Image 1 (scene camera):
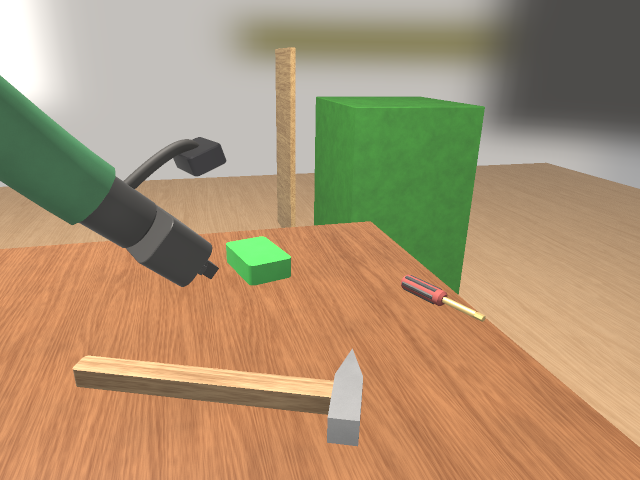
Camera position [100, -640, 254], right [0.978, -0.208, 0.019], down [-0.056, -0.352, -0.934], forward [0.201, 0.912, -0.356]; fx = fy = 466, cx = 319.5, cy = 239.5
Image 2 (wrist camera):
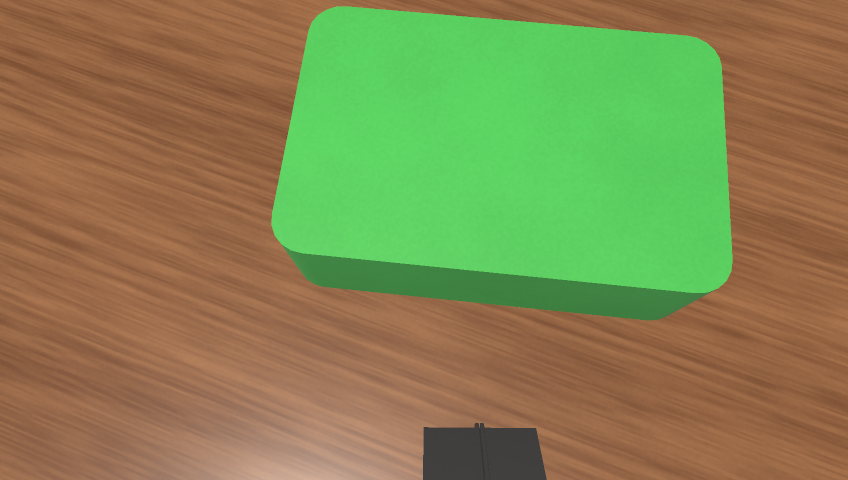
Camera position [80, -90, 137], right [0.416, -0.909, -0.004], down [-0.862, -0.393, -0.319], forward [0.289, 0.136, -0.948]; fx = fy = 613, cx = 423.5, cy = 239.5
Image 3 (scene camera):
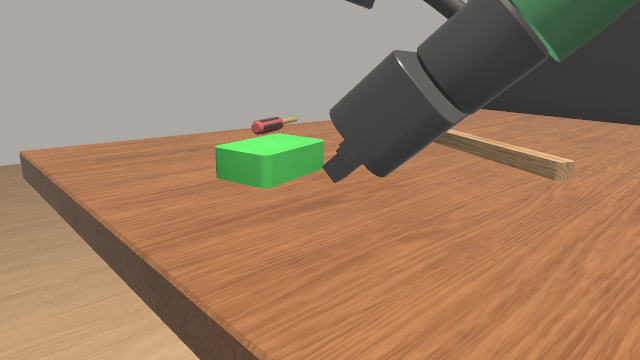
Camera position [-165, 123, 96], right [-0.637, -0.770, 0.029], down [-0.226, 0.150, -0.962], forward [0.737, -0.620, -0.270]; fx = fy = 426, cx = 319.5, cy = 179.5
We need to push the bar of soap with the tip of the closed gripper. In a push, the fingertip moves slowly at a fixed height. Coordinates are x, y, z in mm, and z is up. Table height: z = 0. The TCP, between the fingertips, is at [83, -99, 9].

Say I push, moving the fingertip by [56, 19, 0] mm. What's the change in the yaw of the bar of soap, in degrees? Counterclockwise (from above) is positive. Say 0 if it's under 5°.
0

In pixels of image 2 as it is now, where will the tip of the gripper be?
[495, 181]

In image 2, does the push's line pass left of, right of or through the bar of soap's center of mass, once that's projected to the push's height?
Through it
